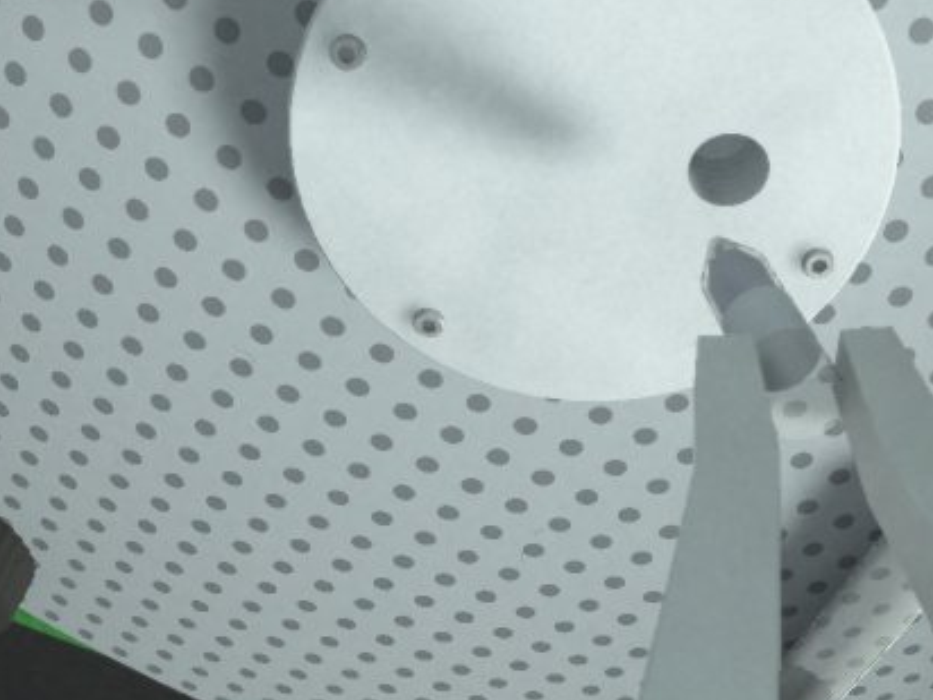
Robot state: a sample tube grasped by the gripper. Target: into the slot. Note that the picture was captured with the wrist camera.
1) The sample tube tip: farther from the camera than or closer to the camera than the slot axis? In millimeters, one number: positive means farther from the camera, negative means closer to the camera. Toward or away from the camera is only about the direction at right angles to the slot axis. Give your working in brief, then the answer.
Tip at (716, 243), slot at (728, 170)
Gap along the axis ≈ 16.8 mm
Pushed straight in, it lands at (704, 189)
Its miss has a component of 12.4 px farther from the camera
Scale that way ≈ 5.34 px/mm
Offset = 12.4 / 5.34 = 2.3 mm
Answer: 2.3
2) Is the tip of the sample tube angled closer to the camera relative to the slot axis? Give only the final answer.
Yes
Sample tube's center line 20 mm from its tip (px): (760, 321)
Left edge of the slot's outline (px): (688, 180)
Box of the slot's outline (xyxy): [687, 133, 769, 206]
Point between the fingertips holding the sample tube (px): (793, 362)
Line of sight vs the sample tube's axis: 37°
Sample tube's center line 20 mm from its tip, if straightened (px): (732, 322)
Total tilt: 11°
